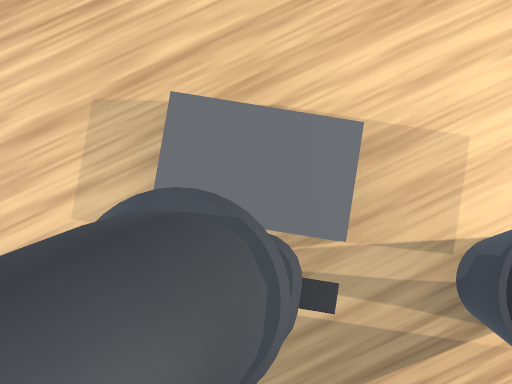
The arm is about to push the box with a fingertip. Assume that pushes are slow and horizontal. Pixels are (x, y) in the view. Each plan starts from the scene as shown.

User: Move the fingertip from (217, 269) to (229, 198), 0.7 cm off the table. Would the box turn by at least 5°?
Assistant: Yes

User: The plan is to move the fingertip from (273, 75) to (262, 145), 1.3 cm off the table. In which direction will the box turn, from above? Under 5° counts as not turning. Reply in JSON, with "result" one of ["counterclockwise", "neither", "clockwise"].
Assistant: {"result": "neither"}

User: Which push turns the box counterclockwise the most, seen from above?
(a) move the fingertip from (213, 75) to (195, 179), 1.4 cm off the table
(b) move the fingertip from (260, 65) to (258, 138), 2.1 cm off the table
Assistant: (a)

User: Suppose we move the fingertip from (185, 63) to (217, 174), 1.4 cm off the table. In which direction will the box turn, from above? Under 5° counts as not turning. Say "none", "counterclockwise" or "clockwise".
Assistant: counterclockwise

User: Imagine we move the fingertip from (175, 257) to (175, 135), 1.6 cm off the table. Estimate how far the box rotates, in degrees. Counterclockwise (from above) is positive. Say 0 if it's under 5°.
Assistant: -34

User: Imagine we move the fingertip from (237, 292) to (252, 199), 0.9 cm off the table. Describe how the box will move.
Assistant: It slides along with almost no turn.

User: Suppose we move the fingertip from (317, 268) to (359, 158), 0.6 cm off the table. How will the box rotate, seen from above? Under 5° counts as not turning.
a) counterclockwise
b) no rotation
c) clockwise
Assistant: a

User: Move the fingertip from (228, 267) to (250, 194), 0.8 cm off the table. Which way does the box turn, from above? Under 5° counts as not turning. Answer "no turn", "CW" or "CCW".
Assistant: no turn

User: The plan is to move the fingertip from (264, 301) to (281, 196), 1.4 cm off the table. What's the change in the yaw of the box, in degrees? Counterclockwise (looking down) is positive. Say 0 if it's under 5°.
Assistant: 12

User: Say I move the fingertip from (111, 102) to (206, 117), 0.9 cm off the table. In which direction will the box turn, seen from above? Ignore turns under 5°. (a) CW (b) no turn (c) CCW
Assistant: a
